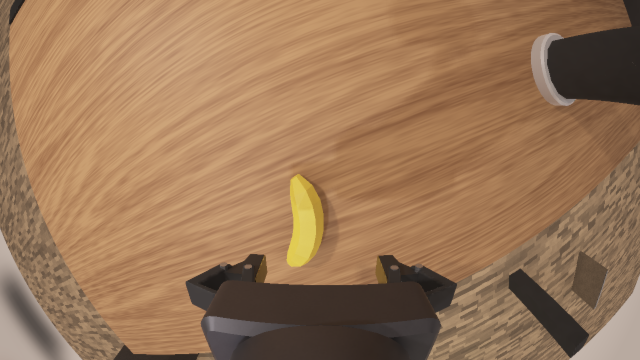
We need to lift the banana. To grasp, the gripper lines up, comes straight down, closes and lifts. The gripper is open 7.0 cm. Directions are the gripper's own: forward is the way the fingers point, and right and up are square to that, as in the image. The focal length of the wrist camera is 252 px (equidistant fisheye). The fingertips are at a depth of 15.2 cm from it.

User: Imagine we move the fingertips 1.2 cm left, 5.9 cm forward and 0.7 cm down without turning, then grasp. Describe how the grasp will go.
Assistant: The fingers miss it, and close on air.

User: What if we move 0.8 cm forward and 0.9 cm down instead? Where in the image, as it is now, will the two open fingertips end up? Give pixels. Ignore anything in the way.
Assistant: [269, 268] and [372, 269]

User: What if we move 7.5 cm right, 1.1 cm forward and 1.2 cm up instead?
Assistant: [381, 239] and [470, 234]
